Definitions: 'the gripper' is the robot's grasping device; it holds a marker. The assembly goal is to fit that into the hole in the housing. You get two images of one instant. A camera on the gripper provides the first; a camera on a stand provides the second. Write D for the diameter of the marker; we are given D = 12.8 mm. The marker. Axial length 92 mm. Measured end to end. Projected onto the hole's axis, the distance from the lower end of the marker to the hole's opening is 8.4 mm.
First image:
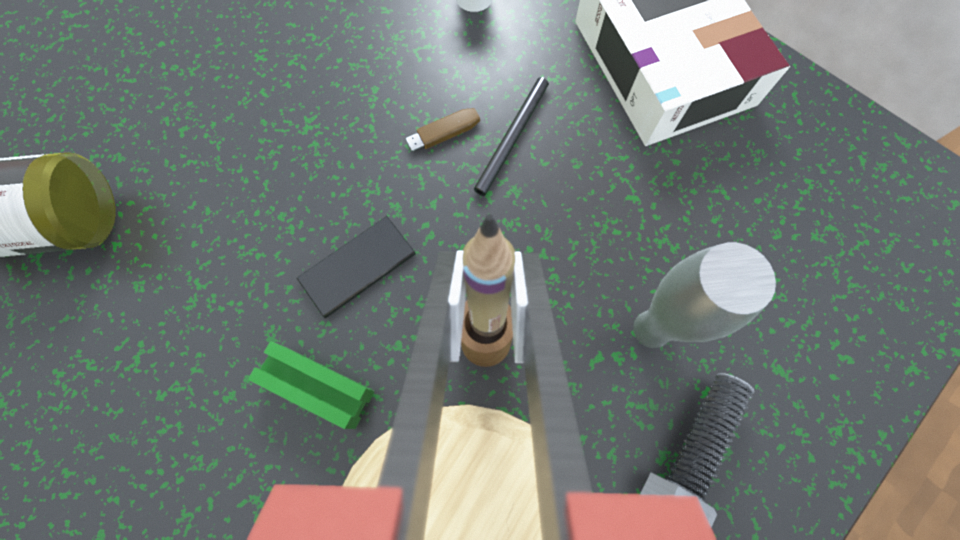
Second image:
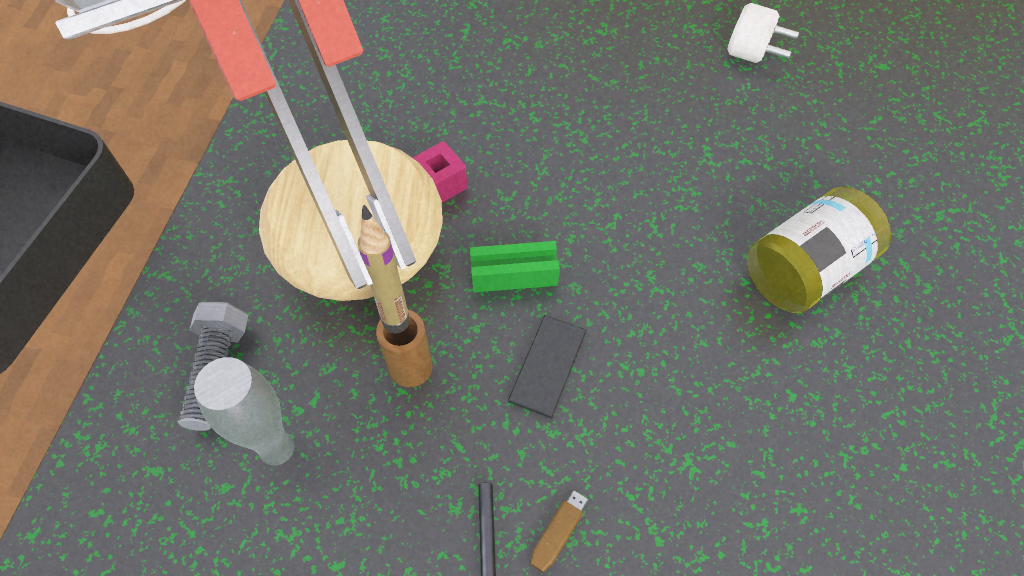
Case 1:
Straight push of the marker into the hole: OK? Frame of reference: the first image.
Yes. It's lined up and straight, so guide it straight in.
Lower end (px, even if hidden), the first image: (487, 319)
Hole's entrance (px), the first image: (485, 322)
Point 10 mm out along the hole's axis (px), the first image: (485, 317)
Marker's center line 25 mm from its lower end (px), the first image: (488, 302)
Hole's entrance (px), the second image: (400, 330)
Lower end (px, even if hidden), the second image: (396, 321)
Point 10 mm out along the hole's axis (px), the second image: (397, 320)
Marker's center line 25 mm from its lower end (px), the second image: (389, 295)
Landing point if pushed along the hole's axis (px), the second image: (398, 329)
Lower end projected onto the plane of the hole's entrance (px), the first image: (487, 324)
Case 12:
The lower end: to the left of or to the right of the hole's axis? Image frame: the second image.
Left
